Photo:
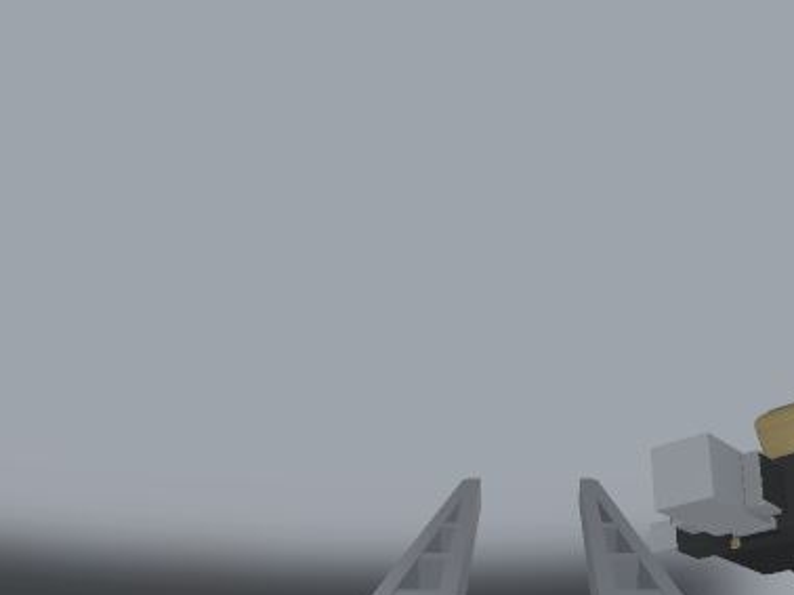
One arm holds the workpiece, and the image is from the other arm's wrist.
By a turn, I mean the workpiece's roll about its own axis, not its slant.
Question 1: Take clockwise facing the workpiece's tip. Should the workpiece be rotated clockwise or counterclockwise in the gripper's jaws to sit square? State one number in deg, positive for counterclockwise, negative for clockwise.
0
